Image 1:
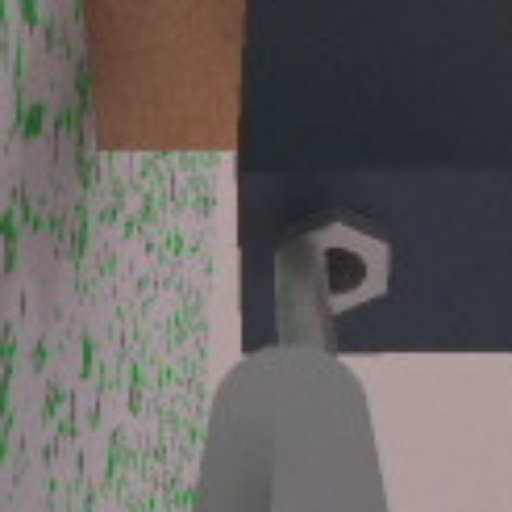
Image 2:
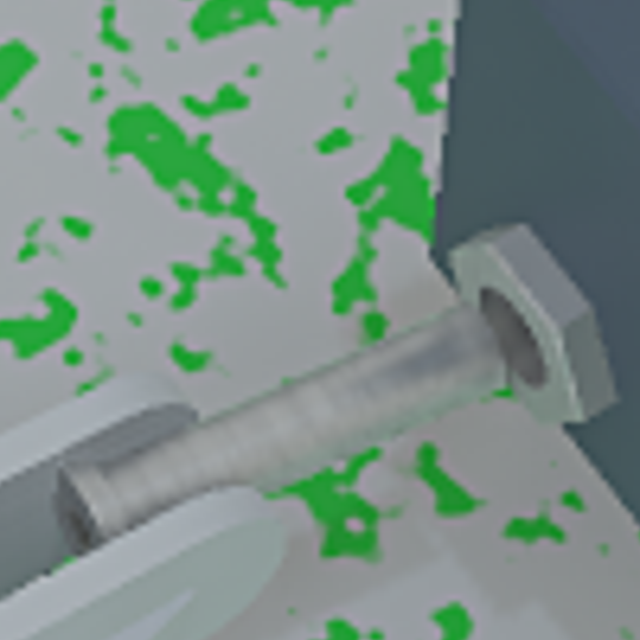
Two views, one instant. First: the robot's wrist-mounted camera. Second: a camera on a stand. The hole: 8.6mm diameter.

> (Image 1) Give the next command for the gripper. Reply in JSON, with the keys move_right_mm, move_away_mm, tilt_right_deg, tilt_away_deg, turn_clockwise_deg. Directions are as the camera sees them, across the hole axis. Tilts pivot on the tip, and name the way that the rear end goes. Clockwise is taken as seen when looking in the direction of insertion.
{"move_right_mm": 4.6, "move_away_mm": 2.8, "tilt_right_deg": -3, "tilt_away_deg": 5, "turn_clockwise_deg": 0}
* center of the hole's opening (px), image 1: [334, 271]
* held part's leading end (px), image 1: [299, 260]
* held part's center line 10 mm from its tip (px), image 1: [305, 319]
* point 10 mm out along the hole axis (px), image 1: [337, 336]
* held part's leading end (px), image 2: [481, 345]
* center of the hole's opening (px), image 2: [512, 337]
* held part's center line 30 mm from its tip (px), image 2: [123, 508]
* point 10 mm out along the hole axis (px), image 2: [399, 404]
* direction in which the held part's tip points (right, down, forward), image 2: [0.87, -0.41, 0.27]
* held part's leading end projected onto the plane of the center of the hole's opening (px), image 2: [487, 342]
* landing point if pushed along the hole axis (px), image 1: [299, 257]
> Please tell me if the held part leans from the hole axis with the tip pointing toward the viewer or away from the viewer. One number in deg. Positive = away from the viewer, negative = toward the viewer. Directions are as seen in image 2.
1.2
